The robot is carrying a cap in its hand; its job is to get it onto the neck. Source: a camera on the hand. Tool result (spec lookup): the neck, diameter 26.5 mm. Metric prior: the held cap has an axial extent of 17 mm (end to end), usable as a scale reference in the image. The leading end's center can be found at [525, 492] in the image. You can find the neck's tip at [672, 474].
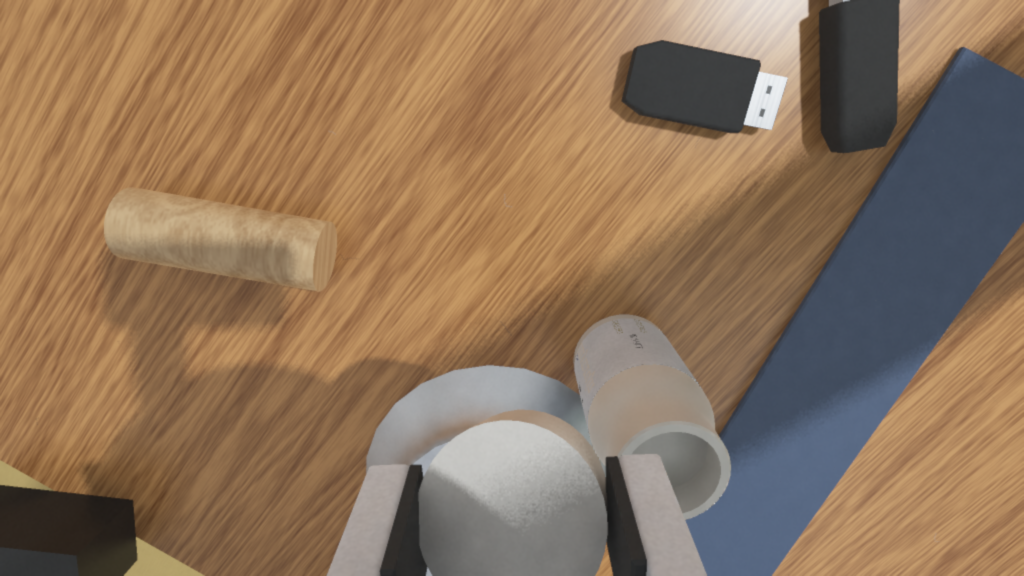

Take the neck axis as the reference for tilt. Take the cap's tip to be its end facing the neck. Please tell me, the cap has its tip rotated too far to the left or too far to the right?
Too far to the right.

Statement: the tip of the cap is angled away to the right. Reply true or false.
true

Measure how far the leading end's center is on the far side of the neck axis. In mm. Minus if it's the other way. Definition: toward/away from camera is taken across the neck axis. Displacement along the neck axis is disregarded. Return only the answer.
-15.9

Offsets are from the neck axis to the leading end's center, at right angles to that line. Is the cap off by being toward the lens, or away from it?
Toward the lens, 15.9 mm.

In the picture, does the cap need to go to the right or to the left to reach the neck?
It needs to go to the right.

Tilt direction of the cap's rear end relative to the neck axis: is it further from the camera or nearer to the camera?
Nearer

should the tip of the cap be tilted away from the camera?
no

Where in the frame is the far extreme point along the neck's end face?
[681, 520]

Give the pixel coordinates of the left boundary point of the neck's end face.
[616, 486]

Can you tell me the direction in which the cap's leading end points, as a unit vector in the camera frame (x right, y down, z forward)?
[0.17, 0.11, 0.98]

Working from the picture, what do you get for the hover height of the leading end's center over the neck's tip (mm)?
16.9

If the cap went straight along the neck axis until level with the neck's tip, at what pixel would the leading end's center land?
[524, 443]

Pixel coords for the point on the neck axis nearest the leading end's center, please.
[695, 527]

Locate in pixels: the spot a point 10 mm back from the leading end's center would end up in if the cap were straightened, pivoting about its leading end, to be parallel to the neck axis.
[525, 529]
